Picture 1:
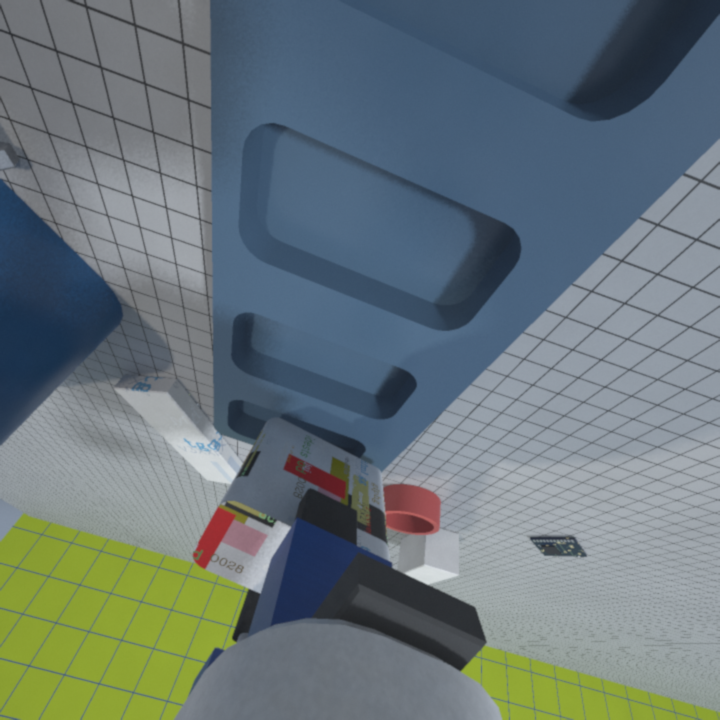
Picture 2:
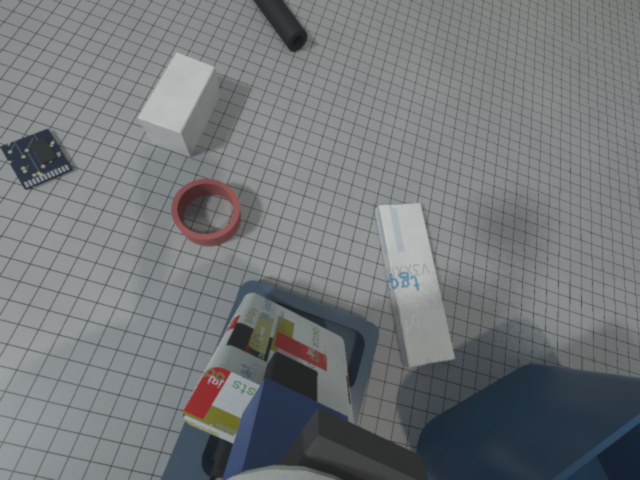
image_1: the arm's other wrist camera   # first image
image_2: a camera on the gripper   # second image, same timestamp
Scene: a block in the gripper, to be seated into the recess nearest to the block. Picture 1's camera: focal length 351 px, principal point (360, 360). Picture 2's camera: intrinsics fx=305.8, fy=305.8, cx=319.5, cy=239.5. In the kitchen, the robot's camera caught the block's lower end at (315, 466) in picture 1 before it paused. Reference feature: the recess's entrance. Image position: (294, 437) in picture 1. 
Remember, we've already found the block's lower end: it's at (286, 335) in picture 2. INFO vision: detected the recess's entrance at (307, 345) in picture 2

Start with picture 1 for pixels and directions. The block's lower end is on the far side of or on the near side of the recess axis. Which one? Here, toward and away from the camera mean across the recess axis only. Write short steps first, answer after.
Leading end at (315, 466), recess at (294, 437)
Gap along the axis ≈ 9.8 mm
Pushed straight in, it lands at (321, 447)
Its miss has a component of 2.0 px to the far side
Scale that way ≈ 0.96 px/mm
Offset = 2.0 / 0.96 = 2.1 mm
Answer: Far side

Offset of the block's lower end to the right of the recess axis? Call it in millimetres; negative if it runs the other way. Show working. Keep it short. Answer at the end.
Leading end at (315, 466), recess at (294, 437)
Gap along the axis ≈ 9.8 mm
Pushed straight in, it lands at (321, 447)
Its miss has a component of 28.4 px right
Scale that way ≈ 2.11 px/mm
Offset = 28.4 / 2.11 = 13.5 mm
Answer: +13.5

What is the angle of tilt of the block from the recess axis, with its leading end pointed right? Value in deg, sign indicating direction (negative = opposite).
-1

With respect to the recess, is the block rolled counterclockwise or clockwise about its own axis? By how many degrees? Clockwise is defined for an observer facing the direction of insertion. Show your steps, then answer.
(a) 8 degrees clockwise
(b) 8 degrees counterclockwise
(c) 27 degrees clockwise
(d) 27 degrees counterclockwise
Across its leading end, its midline runs from (257, 437) to (370, 494)
Matched to the recess, that would run from (254, 445) to (374, 486)
So it's rolled about 8° clockwise
Answer: a

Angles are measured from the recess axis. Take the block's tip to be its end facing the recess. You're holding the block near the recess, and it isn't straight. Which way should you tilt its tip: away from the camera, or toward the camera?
toward

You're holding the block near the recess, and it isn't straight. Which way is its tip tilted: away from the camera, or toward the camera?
away
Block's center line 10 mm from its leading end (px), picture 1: (312, 479)
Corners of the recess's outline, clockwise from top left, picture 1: (228, 395), (371, 444), (349, 471), (226, 430)
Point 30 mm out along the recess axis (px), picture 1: (271, 500)
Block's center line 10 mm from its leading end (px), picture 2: (284, 347)
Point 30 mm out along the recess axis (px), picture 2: (316, 349)
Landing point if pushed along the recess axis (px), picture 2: (285, 335)

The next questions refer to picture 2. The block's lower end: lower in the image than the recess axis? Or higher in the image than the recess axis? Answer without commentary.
Higher
